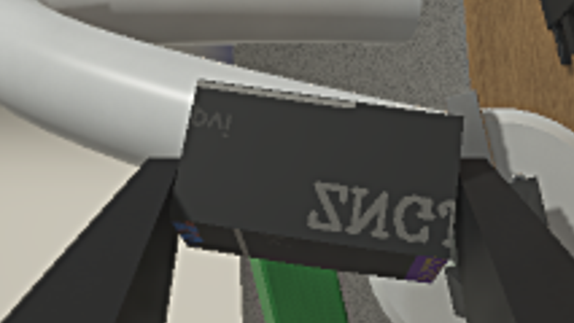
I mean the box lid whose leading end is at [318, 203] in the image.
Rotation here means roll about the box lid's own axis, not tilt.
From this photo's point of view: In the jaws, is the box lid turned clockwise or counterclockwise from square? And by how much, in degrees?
Clockwise, 9°
